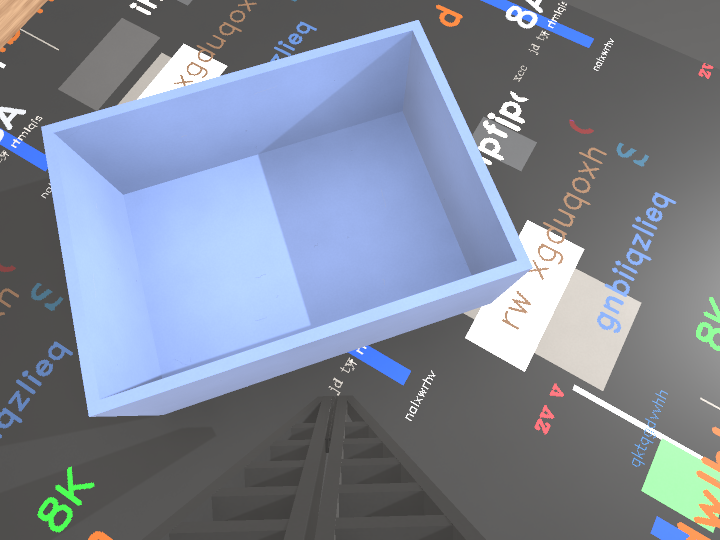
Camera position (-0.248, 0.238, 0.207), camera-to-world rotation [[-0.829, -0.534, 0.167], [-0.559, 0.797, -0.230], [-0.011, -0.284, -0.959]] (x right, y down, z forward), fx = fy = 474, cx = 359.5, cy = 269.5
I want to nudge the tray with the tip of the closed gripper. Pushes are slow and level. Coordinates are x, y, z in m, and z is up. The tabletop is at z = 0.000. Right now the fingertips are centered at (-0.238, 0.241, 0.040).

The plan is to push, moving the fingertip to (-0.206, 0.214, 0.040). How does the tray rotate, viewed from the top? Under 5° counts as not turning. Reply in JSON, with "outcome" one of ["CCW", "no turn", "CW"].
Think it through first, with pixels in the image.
The push goes from (335, 401) to (303, 286).
In the image, it goes mostly up.
The center of mass is at (289, 229). Projected to the push's height, it's at (281, 211).
The push's line passes through the center of mass.
Pushing up, through the center of mass, slides it with almost no turn.
Answer: {"outcome": "no turn"}

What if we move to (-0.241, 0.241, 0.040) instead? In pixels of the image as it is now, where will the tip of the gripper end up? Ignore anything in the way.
(343, 407)

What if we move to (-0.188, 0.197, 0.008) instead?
(303, 251)

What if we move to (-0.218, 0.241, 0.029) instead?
(292, 370)

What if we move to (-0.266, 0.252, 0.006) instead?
(382, 468)

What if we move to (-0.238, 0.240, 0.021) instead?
(339, 400)
